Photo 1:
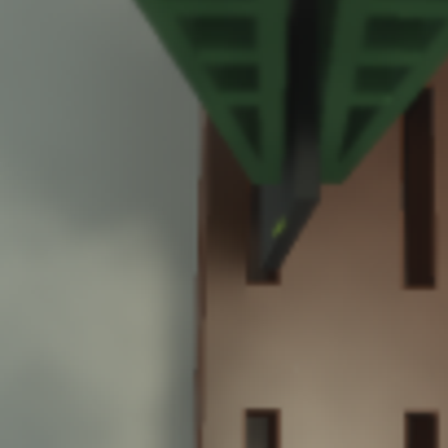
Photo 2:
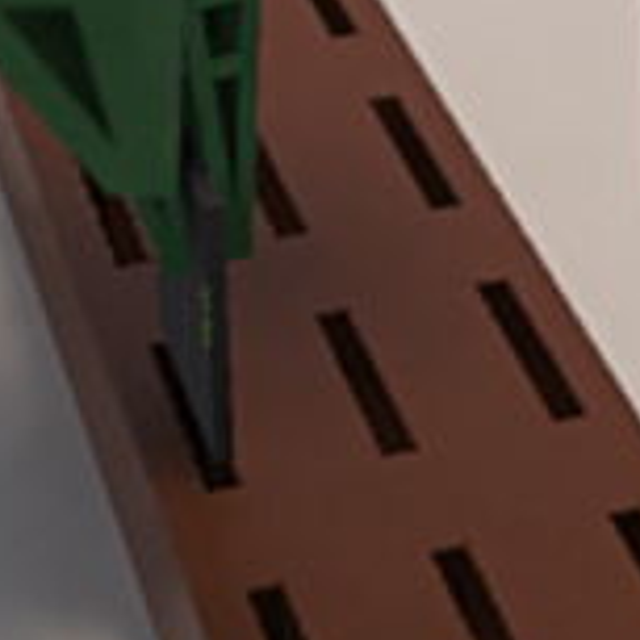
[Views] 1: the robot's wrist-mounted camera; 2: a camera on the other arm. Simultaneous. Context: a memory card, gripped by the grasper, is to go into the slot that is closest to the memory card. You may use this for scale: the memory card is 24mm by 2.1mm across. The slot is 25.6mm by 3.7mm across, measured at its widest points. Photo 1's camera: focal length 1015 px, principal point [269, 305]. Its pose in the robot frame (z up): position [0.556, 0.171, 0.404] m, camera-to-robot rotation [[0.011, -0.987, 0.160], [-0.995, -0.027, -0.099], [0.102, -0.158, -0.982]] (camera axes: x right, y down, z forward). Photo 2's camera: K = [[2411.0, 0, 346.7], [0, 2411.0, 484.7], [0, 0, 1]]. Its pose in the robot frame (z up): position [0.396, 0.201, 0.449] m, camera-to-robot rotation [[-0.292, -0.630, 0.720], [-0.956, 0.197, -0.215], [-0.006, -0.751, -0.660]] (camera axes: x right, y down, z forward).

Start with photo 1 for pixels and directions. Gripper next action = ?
It's lined up and straight, so guide it straight in.
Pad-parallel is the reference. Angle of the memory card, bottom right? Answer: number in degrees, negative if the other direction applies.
-6
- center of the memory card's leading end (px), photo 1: [270, 171]
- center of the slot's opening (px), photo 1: [264, 179]
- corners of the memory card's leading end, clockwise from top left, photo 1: [263, 75], [280, 76], [278, 270], [260, 270]
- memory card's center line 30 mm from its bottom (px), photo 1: [305, 76]
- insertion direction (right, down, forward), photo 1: [-0.10, 0.16, 0.98]
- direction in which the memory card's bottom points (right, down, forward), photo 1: [-0.10, 0.16, 0.98]
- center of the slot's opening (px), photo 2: [194, 412]
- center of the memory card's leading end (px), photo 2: [196, 391]
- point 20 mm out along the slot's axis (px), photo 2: [184, 259]
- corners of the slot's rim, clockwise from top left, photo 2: [149, 344], [182, 338], [242, 484], [207, 491]
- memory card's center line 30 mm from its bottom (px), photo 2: [182, 153]
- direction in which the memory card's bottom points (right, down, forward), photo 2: [0.00, 0.75, 0.66]
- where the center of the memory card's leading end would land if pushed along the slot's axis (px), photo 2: [197, 410]
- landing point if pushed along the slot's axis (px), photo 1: [268, 177]
